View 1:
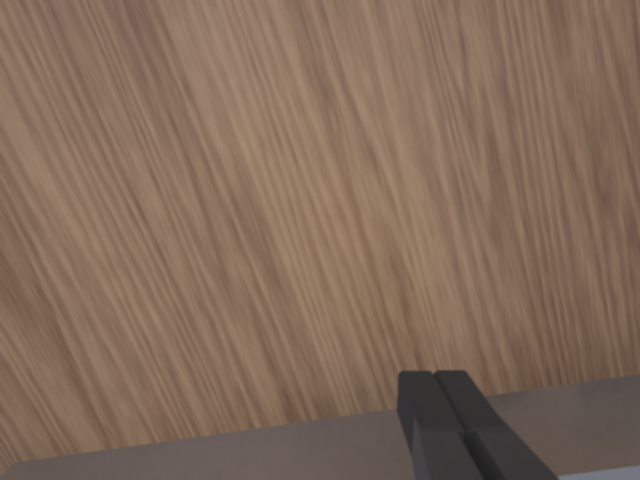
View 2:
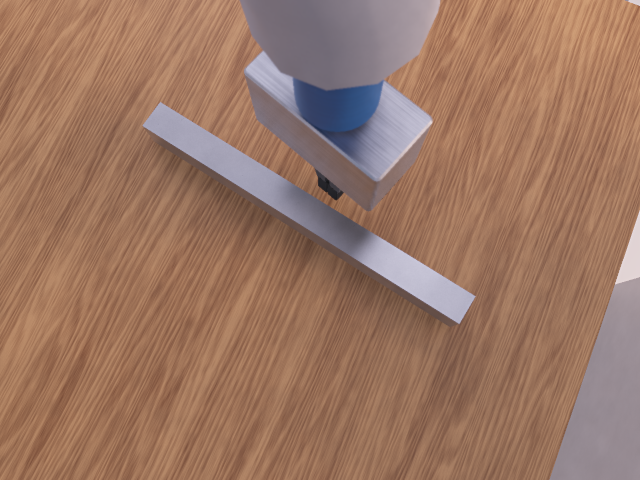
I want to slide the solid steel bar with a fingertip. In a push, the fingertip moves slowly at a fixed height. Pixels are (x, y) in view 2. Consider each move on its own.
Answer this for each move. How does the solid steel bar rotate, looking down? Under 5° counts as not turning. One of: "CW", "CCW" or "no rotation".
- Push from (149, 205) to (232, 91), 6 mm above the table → CW
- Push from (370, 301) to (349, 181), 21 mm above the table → CCW
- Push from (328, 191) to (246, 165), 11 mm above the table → no rotation
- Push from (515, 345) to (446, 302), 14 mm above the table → no rotation
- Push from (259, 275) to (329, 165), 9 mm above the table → CW
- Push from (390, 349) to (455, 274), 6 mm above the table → CCW
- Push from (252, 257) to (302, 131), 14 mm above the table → CW
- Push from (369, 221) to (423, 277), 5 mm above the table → no rotation
